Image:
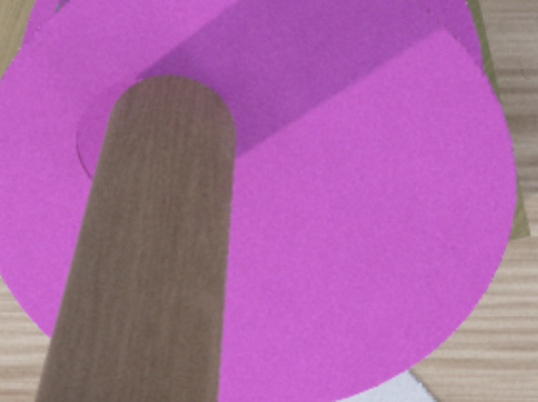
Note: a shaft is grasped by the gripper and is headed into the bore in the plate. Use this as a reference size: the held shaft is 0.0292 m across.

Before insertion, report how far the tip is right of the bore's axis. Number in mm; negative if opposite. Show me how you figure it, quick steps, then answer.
Tip at (172, 130), bore at (148, 146)
Gap along the axis ≈ 1.1 mm
Pushed straight in, it lands at (172, 128)
Its miss has a component of 20.8 px right
Scale that way ≈ 4.38 px/mm
Offset = 20.8 / 4.38 = 4.7 mm
So: 4.7
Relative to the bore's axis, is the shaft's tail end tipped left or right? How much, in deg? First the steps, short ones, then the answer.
Tip at (172, 130)
50 mm back along its center line: (152, 253)
If it were straight, that would be at (152, 254)
The difference has a component of 0.0 px left
At about 5.22 px/mm, that's 0.0 / 5.22 = 0.0 mm
Its tail end leans asin(0.0 / 50) = 0° that way
So: 0 degrees
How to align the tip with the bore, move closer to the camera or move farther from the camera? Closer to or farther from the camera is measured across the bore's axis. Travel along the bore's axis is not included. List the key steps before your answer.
Tip at (172, 130), bore at (148, 146)
Gap along the axis ≈ 1.1 mm
Pushed straight in, it lands at (172, 128)
Its miss has a component of 22.8 px closer to the camera
Scale that way ≈ 3.88 px/mm
Offset = 22.8 / 3.88 = 5.9 mm
So: Farther
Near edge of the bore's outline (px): (159, 80)
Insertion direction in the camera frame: [0.04, -0.63, 0.77]
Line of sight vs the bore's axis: 29 degrees
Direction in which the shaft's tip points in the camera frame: [0.04, -0.63, 0.78]
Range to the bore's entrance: 26.2 cm
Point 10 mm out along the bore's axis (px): (144, 168)
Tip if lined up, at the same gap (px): (148, 149)
